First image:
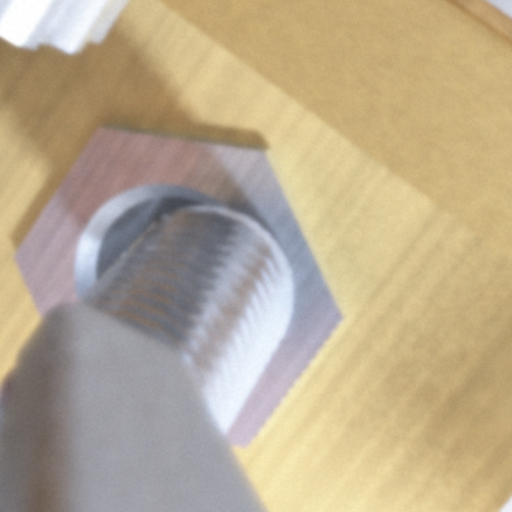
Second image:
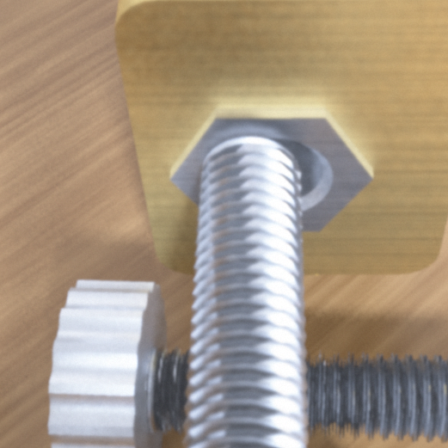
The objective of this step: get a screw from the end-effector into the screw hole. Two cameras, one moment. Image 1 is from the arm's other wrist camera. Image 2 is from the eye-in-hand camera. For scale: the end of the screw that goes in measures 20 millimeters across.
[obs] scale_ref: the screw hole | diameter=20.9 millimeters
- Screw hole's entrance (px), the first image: [171, 286]
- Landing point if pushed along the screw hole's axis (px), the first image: [215, 281]
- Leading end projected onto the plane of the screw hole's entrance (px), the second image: [250, 167]
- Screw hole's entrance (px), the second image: [271, 179]
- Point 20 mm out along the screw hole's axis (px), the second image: [270, 260]

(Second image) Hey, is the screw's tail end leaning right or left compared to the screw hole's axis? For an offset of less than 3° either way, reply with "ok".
ok

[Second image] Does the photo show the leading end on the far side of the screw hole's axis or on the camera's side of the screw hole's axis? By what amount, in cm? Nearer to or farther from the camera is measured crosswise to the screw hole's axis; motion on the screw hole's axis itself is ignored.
0.4 cm to the camera's side

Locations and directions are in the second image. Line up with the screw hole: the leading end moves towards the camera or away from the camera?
Away
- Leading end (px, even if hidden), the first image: [212, 283]
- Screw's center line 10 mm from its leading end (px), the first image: [190, 312]
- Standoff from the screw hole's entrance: 0.1 cm
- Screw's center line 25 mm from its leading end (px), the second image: [249, 268]
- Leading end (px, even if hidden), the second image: [250, 170]

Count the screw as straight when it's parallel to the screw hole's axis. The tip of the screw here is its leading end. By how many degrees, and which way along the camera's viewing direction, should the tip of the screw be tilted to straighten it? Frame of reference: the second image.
5° toward the camera

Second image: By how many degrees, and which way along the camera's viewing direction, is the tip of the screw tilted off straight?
5° away from the camera
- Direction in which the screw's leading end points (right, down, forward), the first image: [0.38, -0.15, 0.91]
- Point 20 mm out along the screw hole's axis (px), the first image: [110, 335]
